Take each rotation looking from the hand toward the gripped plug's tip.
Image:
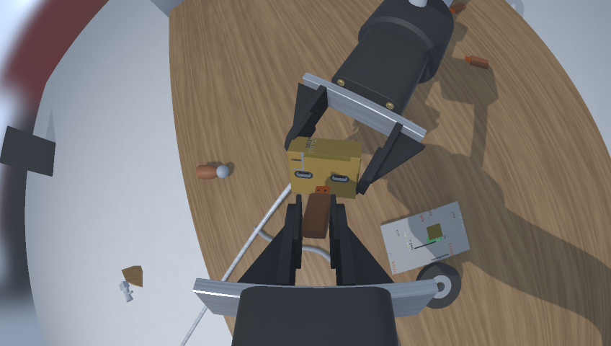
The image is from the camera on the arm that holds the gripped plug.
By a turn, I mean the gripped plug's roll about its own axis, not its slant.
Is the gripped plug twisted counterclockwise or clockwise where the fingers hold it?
counterclockwise
